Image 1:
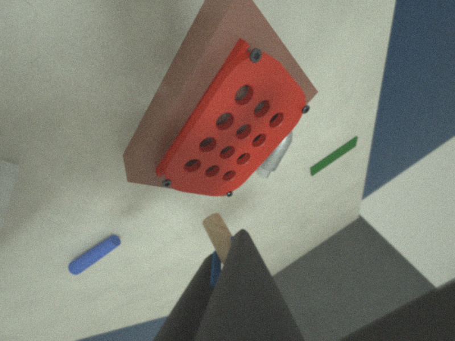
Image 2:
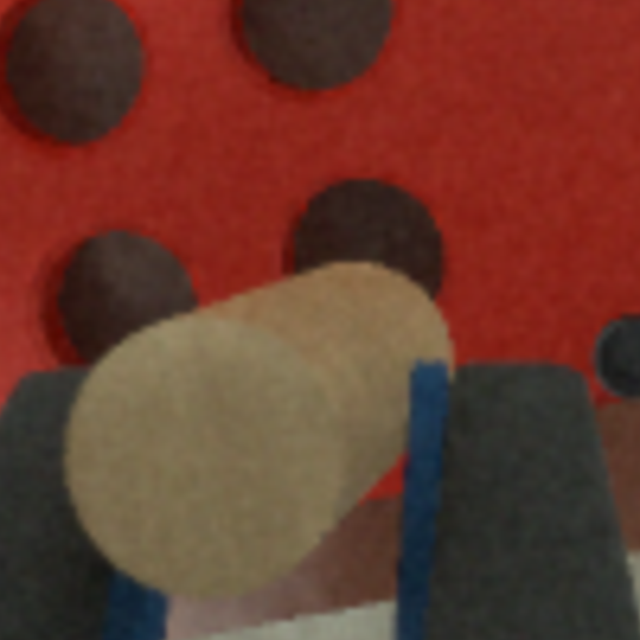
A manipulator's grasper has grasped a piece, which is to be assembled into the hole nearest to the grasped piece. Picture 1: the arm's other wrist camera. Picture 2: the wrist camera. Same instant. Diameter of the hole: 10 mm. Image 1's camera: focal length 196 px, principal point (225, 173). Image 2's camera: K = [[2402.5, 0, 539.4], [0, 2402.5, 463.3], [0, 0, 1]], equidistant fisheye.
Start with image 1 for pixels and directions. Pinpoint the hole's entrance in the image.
(193, 166)
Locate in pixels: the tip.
(211, 219)
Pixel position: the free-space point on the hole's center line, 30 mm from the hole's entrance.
(213, 207)
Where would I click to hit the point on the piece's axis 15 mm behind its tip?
(227, 248)
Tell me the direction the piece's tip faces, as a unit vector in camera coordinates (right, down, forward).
[-0.48, -0.66, 0.57]
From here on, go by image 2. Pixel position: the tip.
(353, 361)
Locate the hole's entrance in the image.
(362, 261)
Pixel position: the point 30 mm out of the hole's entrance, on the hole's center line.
(299, 318)
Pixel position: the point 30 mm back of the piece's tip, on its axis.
(225, 444)
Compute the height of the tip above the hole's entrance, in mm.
34.9 mm
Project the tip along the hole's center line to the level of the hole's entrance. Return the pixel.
(413, 285)
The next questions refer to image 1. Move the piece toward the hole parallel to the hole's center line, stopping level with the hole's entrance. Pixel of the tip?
(187, 169)
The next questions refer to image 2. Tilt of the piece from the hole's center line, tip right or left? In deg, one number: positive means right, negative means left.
2
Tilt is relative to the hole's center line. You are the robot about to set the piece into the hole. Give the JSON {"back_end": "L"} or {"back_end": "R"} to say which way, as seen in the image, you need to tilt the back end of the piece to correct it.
{"back_end": "R"}
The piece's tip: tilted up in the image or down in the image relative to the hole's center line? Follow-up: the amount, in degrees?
Down, 2 degrees
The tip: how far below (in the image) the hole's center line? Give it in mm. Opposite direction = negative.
1.4
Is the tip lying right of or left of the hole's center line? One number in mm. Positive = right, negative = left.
3.1
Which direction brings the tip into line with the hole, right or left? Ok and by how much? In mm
Left, 3.1 mm
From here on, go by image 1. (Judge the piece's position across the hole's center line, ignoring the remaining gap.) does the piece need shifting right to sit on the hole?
yes
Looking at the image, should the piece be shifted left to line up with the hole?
No
